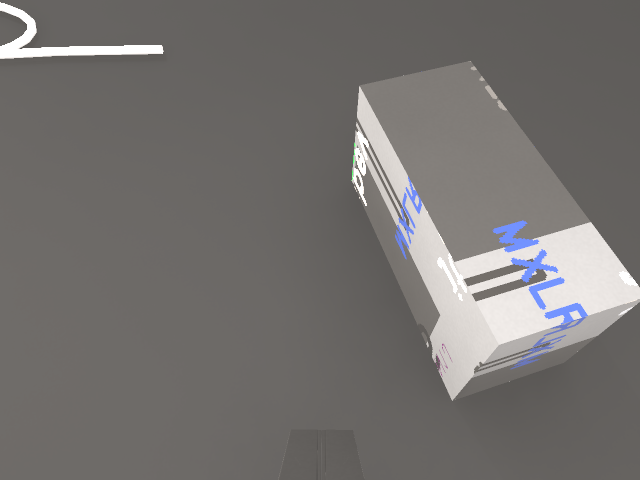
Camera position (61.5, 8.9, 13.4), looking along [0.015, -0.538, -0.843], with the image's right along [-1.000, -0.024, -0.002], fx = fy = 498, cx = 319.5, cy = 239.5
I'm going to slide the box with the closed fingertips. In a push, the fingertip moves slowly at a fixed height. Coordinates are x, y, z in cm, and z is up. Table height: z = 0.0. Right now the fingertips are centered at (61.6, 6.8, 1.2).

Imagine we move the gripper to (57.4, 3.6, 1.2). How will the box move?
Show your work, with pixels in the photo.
The push goes from (321, 449) to (481, 321).
In the photo, it goes mostly right.
The center of mass is at (461, 223). Projected to the push's height, it's at (454, 240).
The push's line passes below the center of mass.
Pushing right, below the center of mass, turns it counterclockwise.
Answer: It slides, and turns counterclockwise by about 20° (seen from above).
